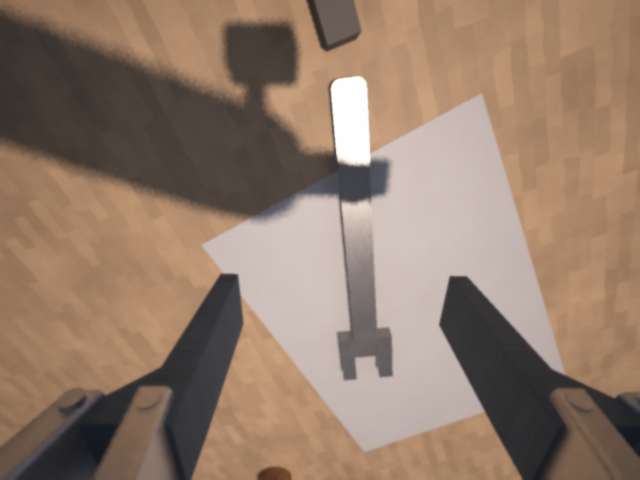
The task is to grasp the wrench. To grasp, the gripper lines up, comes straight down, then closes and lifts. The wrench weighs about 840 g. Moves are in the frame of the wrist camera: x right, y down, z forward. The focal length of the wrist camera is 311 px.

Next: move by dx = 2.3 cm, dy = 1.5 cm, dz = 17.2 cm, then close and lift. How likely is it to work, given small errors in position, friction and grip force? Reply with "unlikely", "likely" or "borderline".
borderline
